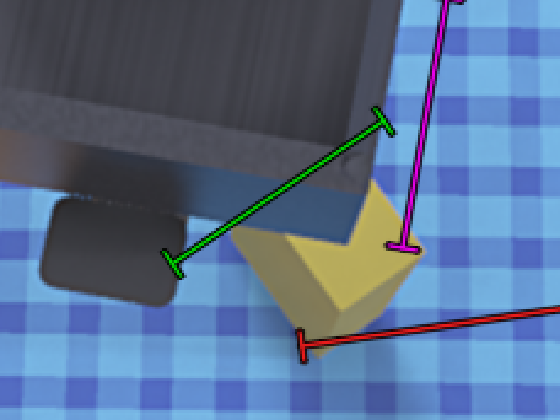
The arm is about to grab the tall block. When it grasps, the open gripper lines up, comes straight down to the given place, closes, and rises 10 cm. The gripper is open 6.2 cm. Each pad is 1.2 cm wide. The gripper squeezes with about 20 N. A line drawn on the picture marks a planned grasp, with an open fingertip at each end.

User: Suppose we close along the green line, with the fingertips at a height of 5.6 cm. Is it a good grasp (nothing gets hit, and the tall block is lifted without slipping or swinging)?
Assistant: Yes.
